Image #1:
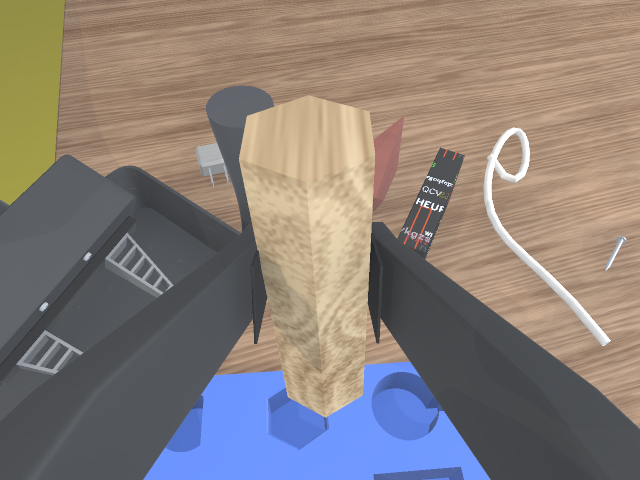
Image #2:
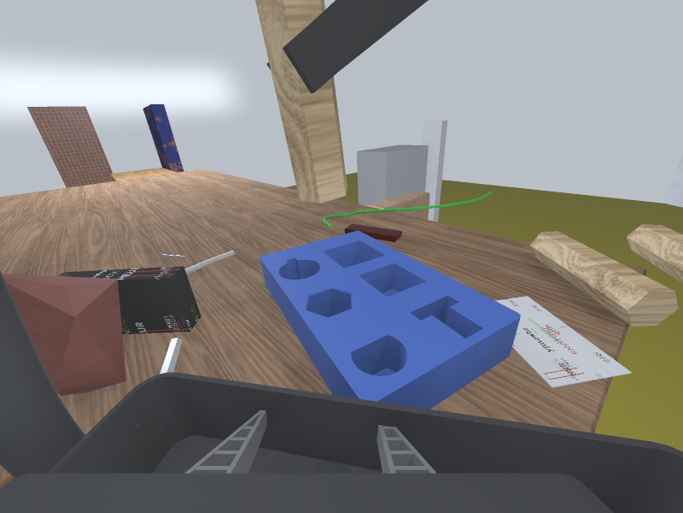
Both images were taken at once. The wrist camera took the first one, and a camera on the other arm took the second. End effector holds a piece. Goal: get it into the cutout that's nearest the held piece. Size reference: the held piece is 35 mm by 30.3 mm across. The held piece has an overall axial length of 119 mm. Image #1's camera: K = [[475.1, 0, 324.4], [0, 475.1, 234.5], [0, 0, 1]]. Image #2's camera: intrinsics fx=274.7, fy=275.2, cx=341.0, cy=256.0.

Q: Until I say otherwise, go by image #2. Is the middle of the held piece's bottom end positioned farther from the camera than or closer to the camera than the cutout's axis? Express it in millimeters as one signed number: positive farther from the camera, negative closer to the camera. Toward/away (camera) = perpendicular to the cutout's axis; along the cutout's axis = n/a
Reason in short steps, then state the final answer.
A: Image #2: tip at [324, 193], cutout at [329, 300]
Image #1: tip at [325, 376], cutout at [297, 412]
Let g be the gap along the axis, d the offset away from image #2's camera, and s the offset to the right in image #2
s ≈ 2.9 mm
In image #2 it looks 70.7 mm out along the axis: 0.82 g + 0.57 d = 70.7
In image #1 it looks 12.7 mm across the axis (right is positive): 0.9 d - 0.44 s = 12.7
Solving: g = 75.4 mm, d = 15.5 mm
Answer: 15.5

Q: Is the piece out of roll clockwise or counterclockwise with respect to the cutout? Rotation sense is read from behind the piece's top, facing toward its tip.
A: clockwise

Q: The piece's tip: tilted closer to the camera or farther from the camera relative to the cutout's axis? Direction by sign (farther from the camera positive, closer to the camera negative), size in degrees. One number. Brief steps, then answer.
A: If it were straight, the piece would be seen about 77° from end-on
It's seen about 72° from end-on
Its top leans 77 - 72 = 5° closer to the camera, so its tip points farther from the camera
Answer: 5

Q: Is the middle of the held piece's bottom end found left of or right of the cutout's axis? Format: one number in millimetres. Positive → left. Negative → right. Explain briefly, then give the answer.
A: Tip at [324, 193], cutout at [329, 300]
Gap along the axis ≈ 75.2 mm
Pushed straight in, it lands at [332, 289]
Its miss has a component of 3.8 px right
Scale that way ≈ 1.31 px/mm
Offset = 3.8 / 1.31 = 2.9 mm
Answer: -2.9

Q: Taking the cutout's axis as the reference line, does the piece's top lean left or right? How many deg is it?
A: left, 5°

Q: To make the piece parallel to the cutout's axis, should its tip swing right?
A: no
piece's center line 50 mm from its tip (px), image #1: [320, 306]
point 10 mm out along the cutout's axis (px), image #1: [296, 407]
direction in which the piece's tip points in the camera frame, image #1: [0.04, 0.69, 0.72]
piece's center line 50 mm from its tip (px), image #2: [309, 109]
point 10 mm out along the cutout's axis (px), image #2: [328, 289]
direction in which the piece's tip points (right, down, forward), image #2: [0.13, 0.85, 0.52]
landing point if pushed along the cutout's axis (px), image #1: [321, 428]

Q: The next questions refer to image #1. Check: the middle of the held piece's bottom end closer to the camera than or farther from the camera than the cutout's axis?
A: closer

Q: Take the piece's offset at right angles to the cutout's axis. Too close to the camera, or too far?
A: Too close.
